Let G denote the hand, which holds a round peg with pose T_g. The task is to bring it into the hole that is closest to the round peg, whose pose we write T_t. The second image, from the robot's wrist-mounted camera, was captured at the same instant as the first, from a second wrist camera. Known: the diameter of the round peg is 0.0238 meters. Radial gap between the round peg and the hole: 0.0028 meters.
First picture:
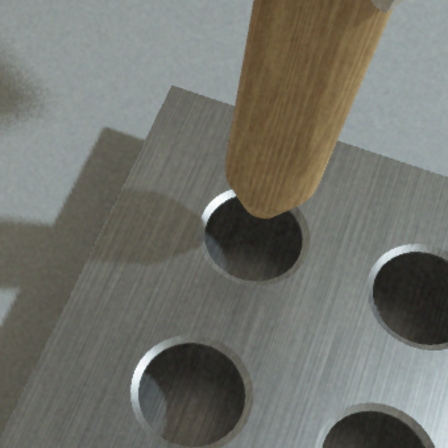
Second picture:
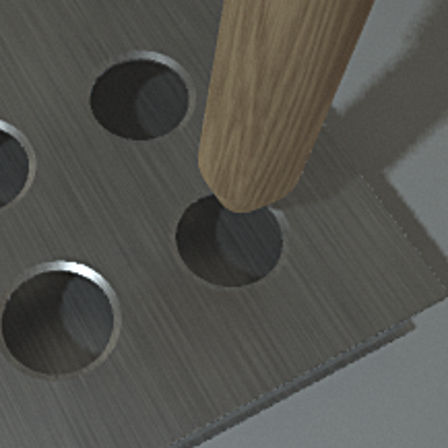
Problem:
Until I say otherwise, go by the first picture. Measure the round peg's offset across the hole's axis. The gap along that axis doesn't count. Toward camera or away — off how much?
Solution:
1 mm toward the camera.
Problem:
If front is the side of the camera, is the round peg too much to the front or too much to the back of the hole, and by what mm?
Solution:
Too much to the front, 1 mm.
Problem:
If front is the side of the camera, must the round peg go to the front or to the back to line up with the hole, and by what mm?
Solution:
To the back, 1 mm.
